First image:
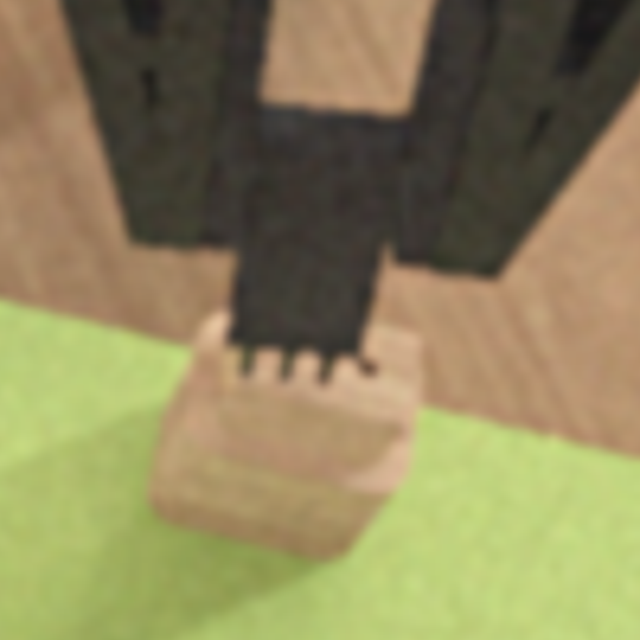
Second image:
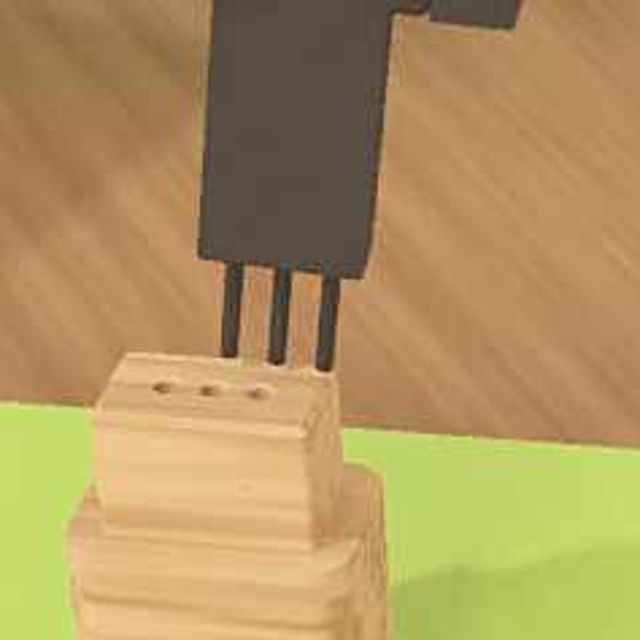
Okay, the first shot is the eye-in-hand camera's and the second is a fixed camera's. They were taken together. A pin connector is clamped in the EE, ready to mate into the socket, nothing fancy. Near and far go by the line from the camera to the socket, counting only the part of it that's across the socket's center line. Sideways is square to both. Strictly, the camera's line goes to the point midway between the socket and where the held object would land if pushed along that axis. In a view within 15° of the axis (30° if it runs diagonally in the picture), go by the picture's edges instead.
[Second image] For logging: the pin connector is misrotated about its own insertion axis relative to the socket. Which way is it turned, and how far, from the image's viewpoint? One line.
counterclockwise 6 degrees

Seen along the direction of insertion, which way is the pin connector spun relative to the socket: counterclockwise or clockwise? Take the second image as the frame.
It's spun counterclockwise.

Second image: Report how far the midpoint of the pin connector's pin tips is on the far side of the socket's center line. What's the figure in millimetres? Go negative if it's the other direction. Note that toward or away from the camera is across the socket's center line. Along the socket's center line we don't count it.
1.3

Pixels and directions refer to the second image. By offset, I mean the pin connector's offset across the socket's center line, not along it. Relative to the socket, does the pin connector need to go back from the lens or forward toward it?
Forward toward the lens, 1.3 mm.

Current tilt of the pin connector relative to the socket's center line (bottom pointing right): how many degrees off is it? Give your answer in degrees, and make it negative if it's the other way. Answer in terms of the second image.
-7

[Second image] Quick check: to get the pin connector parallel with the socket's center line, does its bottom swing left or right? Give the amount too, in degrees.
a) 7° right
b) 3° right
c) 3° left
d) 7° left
a

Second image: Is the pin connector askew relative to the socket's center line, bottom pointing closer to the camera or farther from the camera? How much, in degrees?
3° farther

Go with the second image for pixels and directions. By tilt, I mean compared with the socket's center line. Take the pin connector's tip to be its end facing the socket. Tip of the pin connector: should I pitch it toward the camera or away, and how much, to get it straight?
Toward, 3°

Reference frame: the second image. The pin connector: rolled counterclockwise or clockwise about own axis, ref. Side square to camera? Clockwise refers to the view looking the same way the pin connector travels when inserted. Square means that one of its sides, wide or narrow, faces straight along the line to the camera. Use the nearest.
clockwise
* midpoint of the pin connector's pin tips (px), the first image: (284,375)
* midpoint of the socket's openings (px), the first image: (330,359)
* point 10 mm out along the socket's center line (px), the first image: (368,296)
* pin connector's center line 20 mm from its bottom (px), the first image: (313,229)
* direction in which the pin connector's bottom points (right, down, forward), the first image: [0.01, 0.51, 0.86]
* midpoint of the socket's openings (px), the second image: (213,388)
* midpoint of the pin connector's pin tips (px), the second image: (276,360)
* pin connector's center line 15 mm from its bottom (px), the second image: (295,110)
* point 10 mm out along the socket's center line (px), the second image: (198,220)
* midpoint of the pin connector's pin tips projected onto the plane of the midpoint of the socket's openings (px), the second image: (277,369)
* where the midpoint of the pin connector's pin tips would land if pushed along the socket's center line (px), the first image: (283,379)
